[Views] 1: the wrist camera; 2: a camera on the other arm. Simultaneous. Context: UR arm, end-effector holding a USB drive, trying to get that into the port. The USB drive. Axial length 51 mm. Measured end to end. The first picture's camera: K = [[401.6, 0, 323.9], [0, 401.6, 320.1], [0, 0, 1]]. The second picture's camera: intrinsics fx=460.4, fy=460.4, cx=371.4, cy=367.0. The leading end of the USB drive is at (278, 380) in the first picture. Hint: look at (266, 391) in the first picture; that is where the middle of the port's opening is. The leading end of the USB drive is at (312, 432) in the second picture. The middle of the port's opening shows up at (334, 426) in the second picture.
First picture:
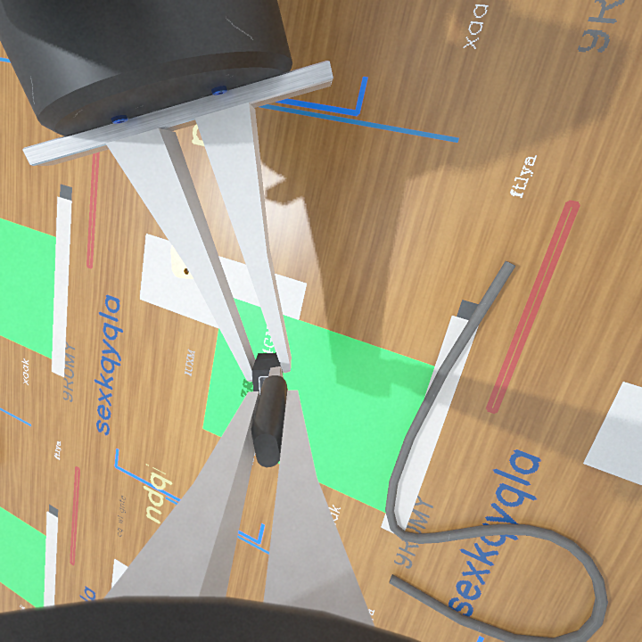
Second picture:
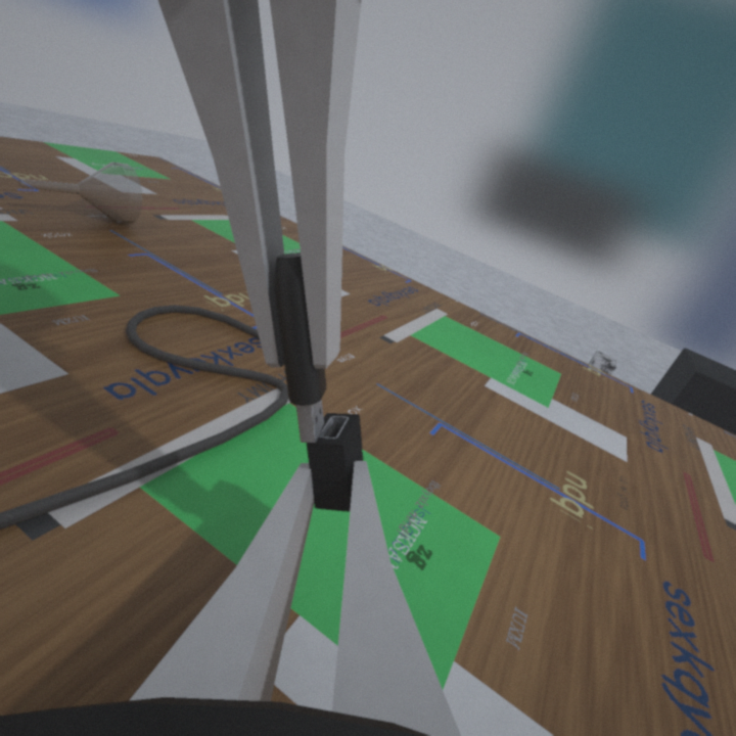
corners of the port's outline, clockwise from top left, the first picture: (259, 377), (272, 376), (273, 405), (261, 405)
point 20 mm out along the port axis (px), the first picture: (261, 413)
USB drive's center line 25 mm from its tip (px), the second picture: (303, 351)
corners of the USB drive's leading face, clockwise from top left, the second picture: (310, 423), (324, 423), (315, 443), (300, 443)
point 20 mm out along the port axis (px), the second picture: (327, 364)
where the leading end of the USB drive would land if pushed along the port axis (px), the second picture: (312, 433)
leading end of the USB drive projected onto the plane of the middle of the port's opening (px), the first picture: (278, 380)
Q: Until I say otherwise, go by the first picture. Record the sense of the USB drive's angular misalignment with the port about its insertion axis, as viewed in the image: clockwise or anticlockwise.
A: anticlockwise
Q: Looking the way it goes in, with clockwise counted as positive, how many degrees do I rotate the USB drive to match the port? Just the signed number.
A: +7.0
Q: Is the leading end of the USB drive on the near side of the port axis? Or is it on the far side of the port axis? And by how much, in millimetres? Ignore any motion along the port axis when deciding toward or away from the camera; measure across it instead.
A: 5.7 mm to the near side
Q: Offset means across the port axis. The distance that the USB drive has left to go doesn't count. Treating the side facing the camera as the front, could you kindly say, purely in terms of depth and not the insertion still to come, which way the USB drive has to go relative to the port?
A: Toward the back
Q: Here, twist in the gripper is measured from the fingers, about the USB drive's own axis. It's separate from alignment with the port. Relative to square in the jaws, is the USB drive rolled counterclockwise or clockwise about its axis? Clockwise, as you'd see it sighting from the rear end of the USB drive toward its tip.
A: counterclockwise
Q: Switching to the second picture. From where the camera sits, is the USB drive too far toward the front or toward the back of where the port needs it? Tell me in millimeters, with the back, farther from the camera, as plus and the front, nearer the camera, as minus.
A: -2.5 mm
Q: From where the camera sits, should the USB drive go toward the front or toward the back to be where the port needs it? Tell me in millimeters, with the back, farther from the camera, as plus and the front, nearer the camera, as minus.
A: +2.5 mm
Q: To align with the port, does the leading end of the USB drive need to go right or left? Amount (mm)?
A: 6.4 mm right
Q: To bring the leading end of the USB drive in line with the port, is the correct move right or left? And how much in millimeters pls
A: 6.4 mm right
